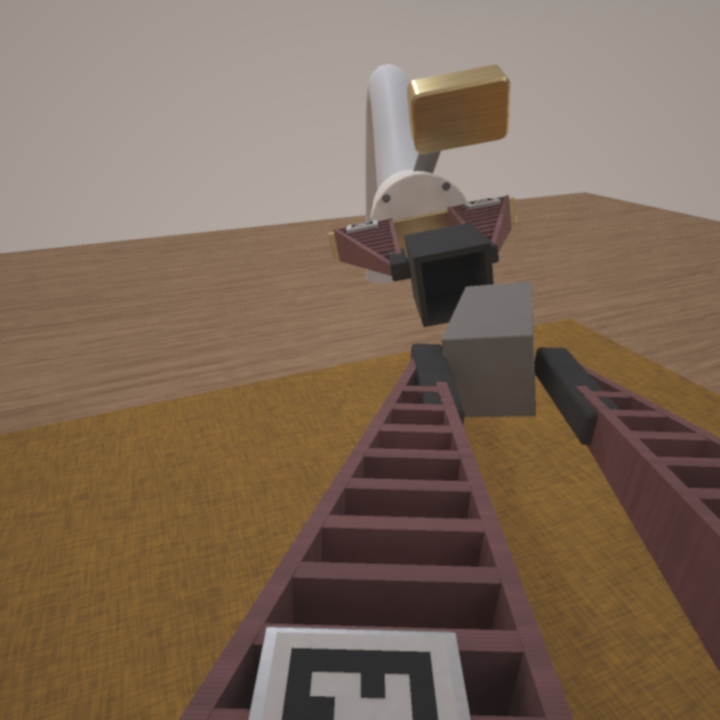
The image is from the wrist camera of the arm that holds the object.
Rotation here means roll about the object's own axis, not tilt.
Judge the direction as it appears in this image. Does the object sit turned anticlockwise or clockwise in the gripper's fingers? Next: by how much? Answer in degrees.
Anticlockwise, 11°
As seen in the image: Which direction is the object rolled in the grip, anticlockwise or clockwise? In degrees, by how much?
Anticlockwise, 11°
